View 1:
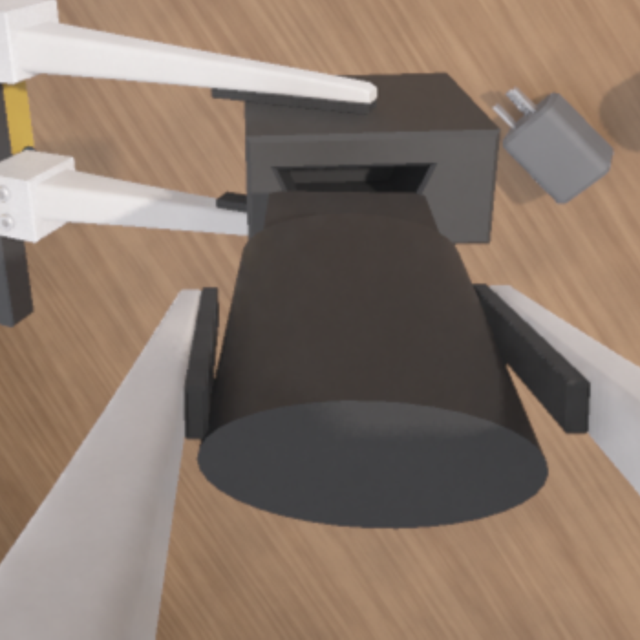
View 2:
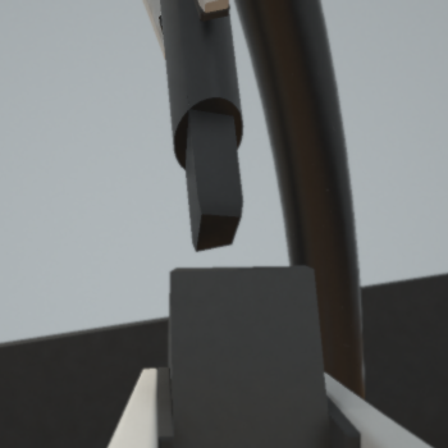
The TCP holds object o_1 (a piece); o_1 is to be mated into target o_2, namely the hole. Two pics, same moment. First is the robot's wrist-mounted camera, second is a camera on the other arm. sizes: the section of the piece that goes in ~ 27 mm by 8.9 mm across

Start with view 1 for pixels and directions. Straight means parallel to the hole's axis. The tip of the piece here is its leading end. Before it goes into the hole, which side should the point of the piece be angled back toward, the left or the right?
It should be angled back toward the left.

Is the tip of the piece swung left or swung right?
It's swung right.

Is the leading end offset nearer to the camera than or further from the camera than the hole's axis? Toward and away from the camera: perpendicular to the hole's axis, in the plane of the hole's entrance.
nearer

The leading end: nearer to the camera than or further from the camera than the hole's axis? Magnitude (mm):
nearer, 2.8 mm

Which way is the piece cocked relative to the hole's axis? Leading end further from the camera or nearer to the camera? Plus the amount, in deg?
further, 5°

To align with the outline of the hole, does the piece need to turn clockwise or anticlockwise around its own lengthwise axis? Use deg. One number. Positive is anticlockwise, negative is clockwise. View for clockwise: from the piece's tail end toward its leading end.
+1
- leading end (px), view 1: [345, 212]
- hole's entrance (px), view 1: [353, 194]
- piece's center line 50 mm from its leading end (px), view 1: [358, 352]
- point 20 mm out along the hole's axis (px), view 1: [368, 237]
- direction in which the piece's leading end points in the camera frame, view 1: [0.08, -0.31, 0.95]
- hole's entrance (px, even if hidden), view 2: [228, 301]
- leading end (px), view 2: [217, 233]
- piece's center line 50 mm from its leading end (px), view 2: [194, 20]
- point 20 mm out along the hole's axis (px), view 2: [224, 211]
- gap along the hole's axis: 13.5 mm
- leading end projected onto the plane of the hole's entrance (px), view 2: [220, 296]
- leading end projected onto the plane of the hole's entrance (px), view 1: [337, 185]

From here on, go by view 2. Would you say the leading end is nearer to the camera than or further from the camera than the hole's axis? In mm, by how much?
nearer, 3.4 mm
